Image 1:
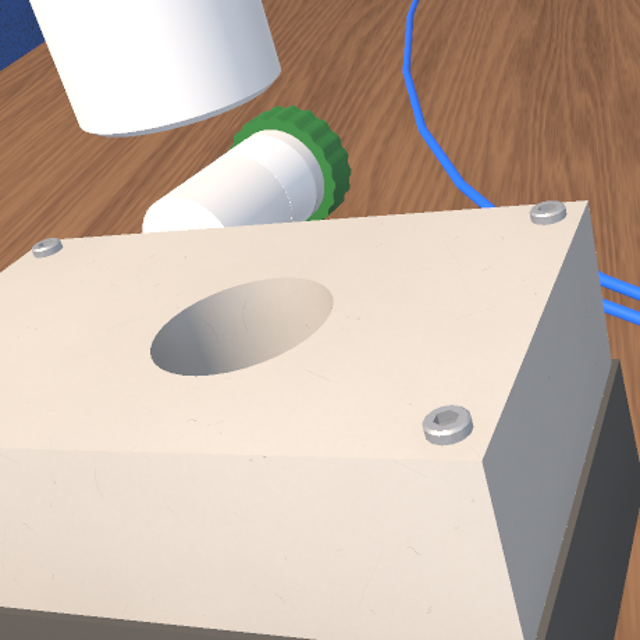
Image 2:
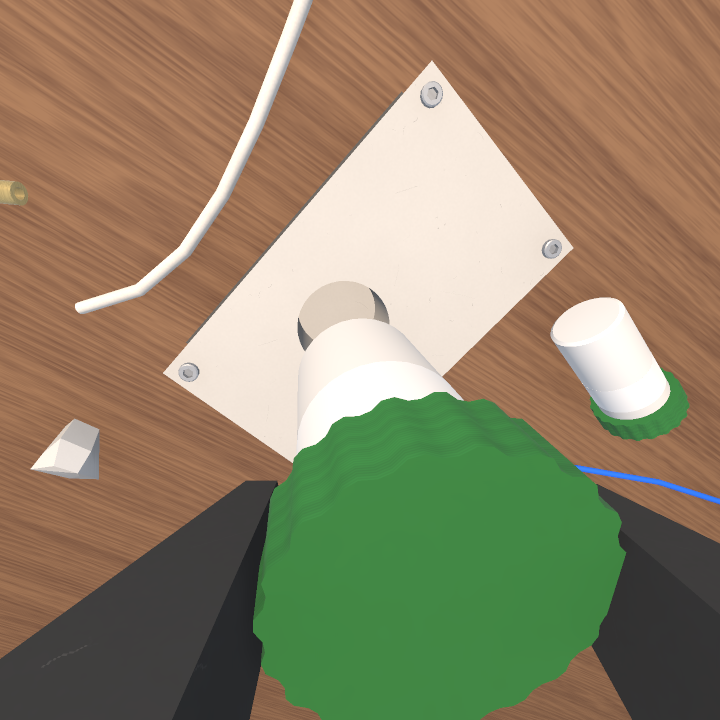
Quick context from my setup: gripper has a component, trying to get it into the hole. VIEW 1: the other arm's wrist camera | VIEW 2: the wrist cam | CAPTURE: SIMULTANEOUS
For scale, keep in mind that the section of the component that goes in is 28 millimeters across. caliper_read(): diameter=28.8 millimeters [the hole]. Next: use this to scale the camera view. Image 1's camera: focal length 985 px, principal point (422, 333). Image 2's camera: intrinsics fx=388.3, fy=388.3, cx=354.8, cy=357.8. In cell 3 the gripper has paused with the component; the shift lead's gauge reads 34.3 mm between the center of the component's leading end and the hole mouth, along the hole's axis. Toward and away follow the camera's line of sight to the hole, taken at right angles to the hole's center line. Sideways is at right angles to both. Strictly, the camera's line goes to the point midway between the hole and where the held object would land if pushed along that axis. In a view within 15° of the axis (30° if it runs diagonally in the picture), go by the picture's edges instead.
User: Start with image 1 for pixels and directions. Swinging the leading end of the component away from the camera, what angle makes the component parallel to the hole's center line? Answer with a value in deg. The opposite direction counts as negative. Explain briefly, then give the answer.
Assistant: Leading end at (183, 102)
10 mm back along its center line: (158, 29)
If it were straight, that would be at (158, 29)
The difference has a component of 0.0 px closer to the camera
At about 1.23 px/mm, that's 0.0 / 1.23 = 0.0 mm
Its tail end leans asin(0.0 / 10) = 0° that way
Answer: 0
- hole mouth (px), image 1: (242, 323)
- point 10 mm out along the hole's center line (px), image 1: (221, 265)
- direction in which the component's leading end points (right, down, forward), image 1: [0.21, 0.85, 0.48]
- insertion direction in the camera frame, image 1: [0.21, 0.85, 0.48]
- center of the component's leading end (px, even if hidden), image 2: (359, 376)
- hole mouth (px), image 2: (344, 327)
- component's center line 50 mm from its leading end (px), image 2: (424, 548)
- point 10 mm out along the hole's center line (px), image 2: (347, 336)
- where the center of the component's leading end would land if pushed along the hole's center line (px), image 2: (343, 335)
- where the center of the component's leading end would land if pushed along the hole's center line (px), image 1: (257, 317)
